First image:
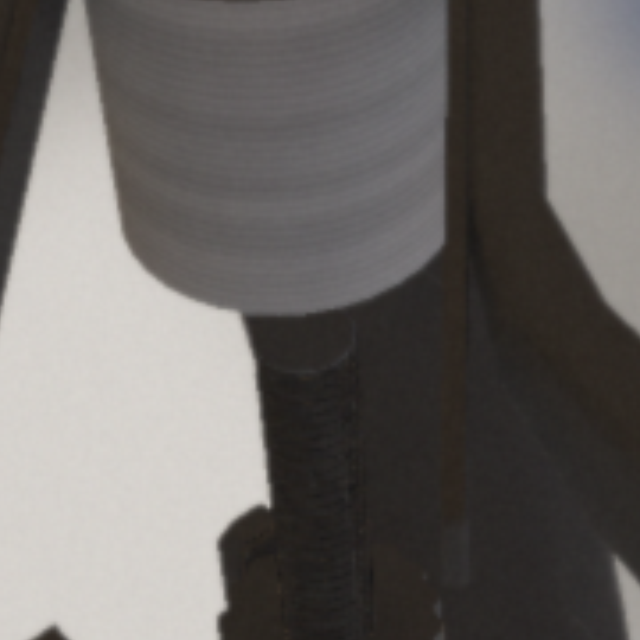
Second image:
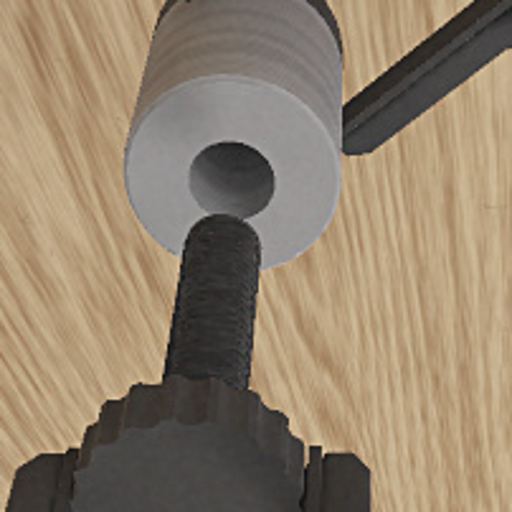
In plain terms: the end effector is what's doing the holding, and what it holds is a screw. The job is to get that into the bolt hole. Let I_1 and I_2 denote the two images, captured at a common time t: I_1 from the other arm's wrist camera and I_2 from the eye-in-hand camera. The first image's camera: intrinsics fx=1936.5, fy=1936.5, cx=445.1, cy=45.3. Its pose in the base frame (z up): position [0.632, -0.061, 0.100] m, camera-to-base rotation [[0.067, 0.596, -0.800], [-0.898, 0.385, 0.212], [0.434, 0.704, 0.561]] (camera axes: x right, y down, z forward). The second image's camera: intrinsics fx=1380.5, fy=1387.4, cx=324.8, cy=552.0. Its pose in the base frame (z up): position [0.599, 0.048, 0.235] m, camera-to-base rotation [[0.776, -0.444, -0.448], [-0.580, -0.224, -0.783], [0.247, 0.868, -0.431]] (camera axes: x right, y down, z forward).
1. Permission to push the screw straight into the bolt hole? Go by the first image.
Yes. It's lined up and straight, so push it straight in.
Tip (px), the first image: (303, 332)
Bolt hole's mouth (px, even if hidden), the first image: (291, 199)
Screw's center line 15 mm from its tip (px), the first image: (319, 510)
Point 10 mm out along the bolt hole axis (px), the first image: (303, 335)
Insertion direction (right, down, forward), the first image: [-0.02, -0.80, -0.60]
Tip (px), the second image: (223, 246)
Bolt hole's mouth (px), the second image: (231, 181)
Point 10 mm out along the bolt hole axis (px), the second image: (223, 248)
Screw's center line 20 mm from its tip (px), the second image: (202, 409)
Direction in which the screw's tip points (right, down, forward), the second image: [0.02, -0.70, 0.72]
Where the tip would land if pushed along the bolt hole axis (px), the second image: (231, 181)
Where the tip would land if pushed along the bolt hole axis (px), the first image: (291, 199)
